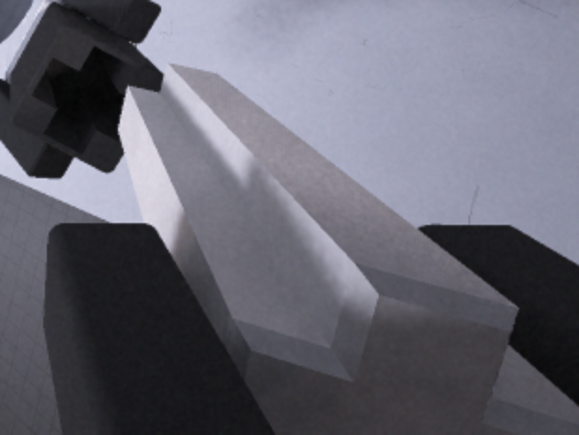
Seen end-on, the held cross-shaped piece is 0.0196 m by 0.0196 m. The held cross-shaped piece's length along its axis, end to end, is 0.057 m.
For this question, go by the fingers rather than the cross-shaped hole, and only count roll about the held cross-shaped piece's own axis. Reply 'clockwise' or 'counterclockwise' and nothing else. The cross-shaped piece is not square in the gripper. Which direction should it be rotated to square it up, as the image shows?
counterclockwise
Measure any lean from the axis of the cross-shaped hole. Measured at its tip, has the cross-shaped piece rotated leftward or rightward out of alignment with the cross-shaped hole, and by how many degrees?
Rightward, 8°
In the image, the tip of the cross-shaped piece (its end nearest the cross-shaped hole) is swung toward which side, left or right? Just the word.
right
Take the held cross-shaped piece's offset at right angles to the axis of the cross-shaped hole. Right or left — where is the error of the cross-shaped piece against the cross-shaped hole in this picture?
Right
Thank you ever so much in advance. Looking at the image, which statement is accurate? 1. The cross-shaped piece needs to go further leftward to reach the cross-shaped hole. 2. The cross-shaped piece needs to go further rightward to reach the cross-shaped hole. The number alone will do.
1
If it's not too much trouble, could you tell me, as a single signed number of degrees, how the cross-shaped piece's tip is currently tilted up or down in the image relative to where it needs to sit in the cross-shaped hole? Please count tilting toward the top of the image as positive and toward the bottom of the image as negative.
-4°
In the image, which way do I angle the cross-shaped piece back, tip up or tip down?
Tip up
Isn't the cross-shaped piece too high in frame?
No
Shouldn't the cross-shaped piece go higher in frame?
Yes
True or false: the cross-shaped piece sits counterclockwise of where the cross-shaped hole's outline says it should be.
True.
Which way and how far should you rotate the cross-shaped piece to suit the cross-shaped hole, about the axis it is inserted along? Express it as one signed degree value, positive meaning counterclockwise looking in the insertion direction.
-17°
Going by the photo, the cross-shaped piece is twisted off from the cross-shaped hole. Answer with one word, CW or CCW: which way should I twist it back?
CW
